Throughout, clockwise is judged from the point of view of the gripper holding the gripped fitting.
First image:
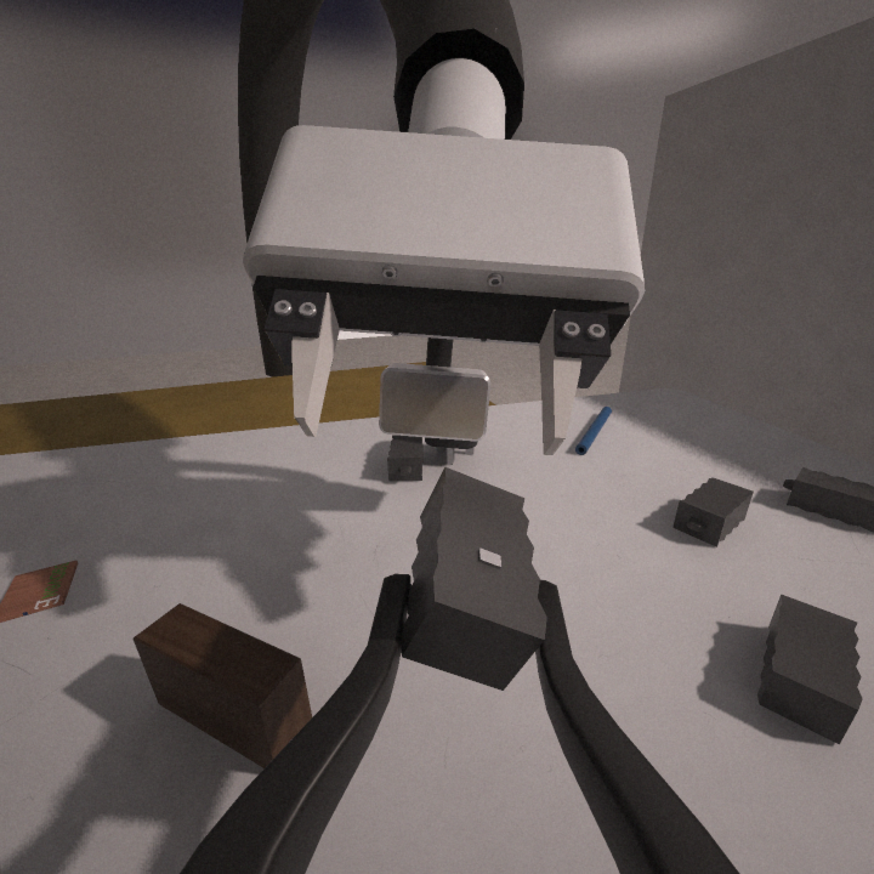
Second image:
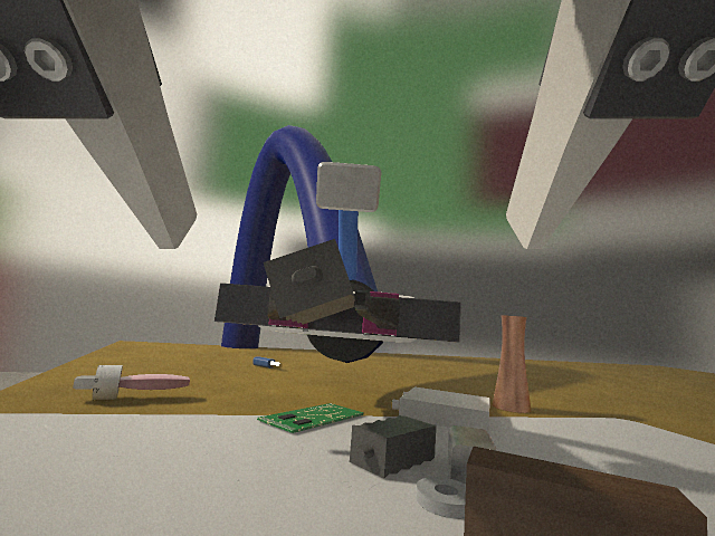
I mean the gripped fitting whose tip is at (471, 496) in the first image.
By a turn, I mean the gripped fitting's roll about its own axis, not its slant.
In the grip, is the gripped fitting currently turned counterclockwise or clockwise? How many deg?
Clockwise, 24°

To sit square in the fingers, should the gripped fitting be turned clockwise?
No
